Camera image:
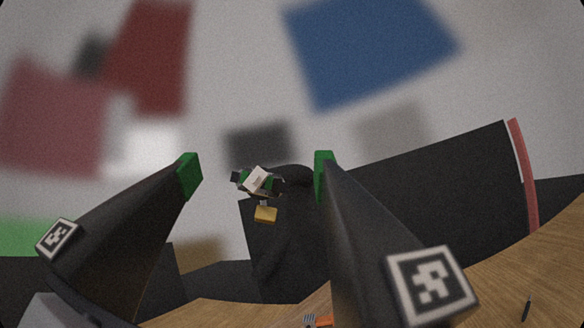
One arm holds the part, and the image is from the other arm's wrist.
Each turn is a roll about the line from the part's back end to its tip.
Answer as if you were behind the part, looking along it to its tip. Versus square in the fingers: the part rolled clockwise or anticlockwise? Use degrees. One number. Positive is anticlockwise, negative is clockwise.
26
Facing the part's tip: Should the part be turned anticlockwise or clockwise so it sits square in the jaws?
anticlockwise
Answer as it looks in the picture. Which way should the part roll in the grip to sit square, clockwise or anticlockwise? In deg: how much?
26° anticlockwise
